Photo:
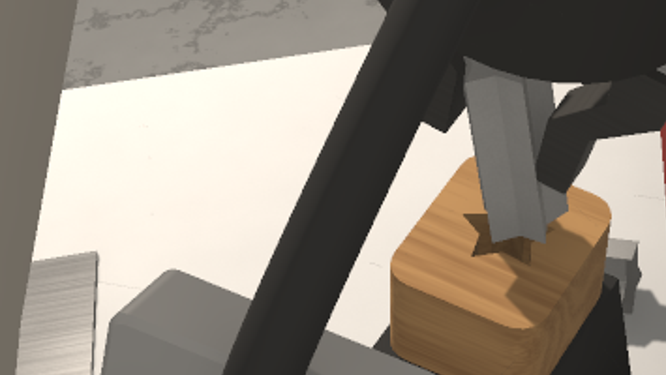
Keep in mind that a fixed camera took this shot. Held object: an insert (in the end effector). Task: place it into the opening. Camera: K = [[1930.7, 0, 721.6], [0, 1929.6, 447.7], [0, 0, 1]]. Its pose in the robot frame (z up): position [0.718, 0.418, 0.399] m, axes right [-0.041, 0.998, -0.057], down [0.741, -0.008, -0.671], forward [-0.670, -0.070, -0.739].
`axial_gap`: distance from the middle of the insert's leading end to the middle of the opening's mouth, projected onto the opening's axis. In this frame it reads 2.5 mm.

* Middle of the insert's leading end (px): (524, 219)
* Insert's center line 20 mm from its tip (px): (515, 157)
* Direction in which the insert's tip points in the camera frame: [0.04, 0.67, 0.74]
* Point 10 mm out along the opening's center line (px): (508, 204)
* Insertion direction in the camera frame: [-0.14, 0.60, 0.79]
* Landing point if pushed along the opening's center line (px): (523, 225)
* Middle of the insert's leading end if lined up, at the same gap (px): (507, 225)
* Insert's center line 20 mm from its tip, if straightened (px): (529, 163)

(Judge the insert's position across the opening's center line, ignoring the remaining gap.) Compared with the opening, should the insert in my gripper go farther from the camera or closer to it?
It should go closer to the camera.

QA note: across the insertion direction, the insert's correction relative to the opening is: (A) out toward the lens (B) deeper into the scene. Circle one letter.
A

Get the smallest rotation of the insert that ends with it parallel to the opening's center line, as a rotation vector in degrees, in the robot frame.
[-11, 4, 0]

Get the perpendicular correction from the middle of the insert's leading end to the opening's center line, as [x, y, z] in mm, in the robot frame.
[3.1, -4.0, 0.6]

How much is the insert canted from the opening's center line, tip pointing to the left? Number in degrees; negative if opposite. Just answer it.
-10

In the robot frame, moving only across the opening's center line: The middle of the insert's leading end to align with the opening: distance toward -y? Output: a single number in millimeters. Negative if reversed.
4.0

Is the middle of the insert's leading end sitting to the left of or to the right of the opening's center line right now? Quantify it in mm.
Right, 4.2 mm

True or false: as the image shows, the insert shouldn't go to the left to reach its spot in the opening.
False

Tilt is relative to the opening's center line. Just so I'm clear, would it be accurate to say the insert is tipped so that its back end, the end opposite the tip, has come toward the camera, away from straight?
No

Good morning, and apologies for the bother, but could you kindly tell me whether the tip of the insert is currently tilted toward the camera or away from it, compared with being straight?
Toward

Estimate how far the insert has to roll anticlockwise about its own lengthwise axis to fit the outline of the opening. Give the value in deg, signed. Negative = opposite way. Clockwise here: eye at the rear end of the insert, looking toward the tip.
0

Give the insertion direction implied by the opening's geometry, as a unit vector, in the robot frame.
[-0.07, -0.20, -0.98]
